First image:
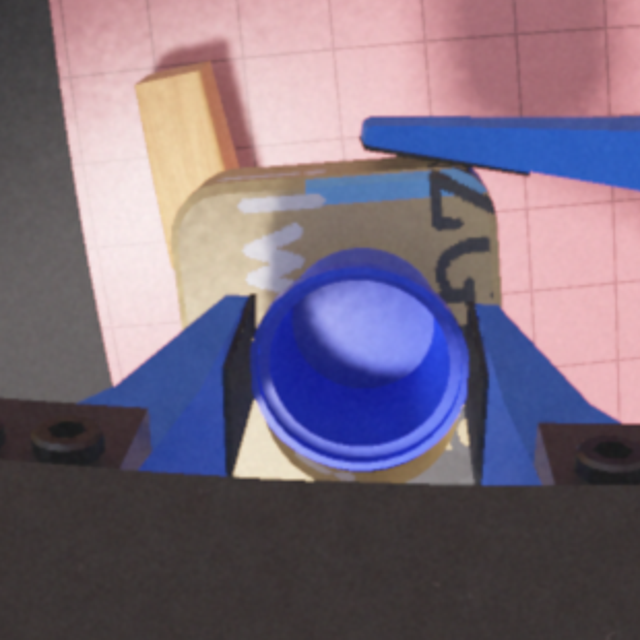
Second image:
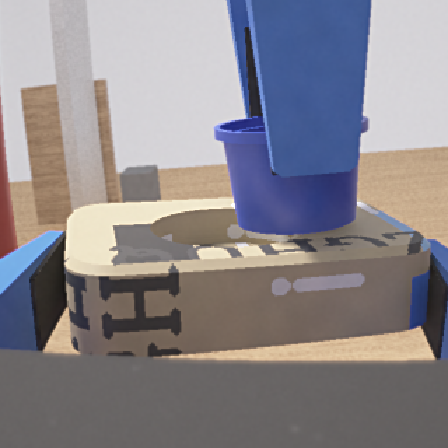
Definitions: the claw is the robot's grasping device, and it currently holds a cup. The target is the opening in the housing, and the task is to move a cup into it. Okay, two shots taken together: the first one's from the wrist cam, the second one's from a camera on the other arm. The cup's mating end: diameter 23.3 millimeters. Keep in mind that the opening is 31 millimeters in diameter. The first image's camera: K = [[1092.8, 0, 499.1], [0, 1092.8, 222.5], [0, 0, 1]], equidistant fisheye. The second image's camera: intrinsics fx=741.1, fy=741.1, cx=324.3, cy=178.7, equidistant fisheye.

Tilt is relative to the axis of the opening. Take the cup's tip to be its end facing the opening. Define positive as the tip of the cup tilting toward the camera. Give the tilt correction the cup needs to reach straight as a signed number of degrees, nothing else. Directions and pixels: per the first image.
-4
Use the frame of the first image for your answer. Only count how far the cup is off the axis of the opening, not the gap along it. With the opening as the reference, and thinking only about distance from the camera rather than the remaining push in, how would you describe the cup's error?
Closer to the camera than the target
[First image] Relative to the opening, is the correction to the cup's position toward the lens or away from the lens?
Away from the lens
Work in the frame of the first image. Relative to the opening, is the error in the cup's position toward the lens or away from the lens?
Toward the lens
